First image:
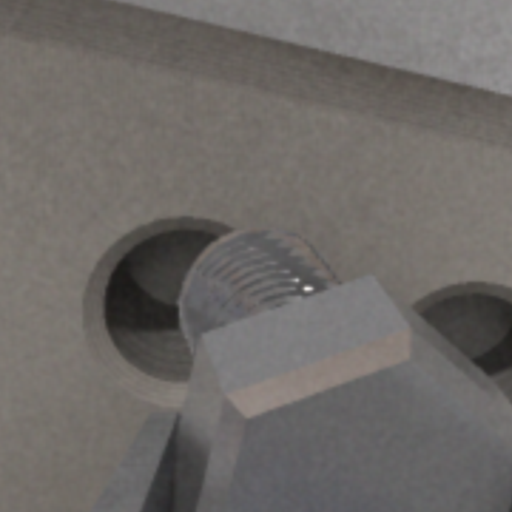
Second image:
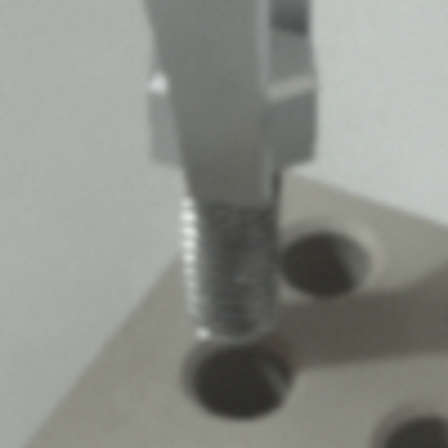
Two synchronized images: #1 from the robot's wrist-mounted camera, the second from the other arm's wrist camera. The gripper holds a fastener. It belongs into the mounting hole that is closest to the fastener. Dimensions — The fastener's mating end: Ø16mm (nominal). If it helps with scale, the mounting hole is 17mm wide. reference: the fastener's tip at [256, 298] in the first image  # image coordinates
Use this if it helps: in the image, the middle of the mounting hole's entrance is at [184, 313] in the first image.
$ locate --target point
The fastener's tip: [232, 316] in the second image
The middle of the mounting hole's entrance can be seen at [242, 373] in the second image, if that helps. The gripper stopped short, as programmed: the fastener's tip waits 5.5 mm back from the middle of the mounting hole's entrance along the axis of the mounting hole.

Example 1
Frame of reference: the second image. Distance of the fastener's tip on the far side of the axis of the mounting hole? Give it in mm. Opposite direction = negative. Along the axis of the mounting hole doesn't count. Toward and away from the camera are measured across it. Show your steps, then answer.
The second image: tip at [232, 316], mounting hole at [242, 373]
The first image: tip at [256, 298], mounting hole at [184, 313]
Let g be the gap along the axis, d the offset away from the second image's camera, and s the offset to the right in the second image
s ≈ -1.2 mm
In the second image it looks 9.7 mm out along the axis: 0.64 g + 0.76 d = 9.7
In the first image it looks 6.9 mm across the axis (right is positive): 0.91 d + 0.42 s = 6.9
Solving: g = 5.5 mm, d = 8.1 mm
Answer: 8.1
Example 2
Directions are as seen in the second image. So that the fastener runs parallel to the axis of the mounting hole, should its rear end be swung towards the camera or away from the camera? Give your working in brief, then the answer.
Tip at [232, 316]
20 mm back along its center line: [232, 217]
If it were straight, that would be at [227, 231]
The difference has a component of 14.5 px away from the camera
At about 4.37 px/mm, that's 14.5 / 4.37 = 3.3 mm
Its rear end leans asin(3.3 / 20) = 9° that way, so its tip points towards the camera
Answer: Towards
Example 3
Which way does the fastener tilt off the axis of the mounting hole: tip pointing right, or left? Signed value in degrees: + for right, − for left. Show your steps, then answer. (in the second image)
Tip at [232, 316]
20 mm back along its center line: [232, 217]
If it were straight, that would be at [227, 231]
The difference has a component of 5.8 px right
At about 6.29 px/mm, that's 5.8 / 6.29 = 0.9 mm
Its rear end leans asin(0.9 / 20) = 3° that way, so its tip points left
Answer: -3
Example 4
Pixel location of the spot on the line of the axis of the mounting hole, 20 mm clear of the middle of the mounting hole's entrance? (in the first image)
[175, 389]
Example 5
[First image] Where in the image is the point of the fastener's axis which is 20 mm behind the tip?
[294, 371]
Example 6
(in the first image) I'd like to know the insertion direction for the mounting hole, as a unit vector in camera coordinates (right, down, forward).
[-0.10, -0.21, 0.97]
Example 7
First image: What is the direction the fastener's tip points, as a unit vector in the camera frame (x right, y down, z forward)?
[-0.27, -0.20, 0.94]
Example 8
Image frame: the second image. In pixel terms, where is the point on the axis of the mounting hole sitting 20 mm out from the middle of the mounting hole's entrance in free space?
[238, 291]
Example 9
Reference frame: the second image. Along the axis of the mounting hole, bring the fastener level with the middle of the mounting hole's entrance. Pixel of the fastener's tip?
[233, 338]
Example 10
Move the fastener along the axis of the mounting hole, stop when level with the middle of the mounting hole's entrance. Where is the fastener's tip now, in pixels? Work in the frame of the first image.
[256, 280]
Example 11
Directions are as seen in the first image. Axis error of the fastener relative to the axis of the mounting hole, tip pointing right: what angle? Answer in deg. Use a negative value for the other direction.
-10
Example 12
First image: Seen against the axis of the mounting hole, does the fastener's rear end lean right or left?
Right
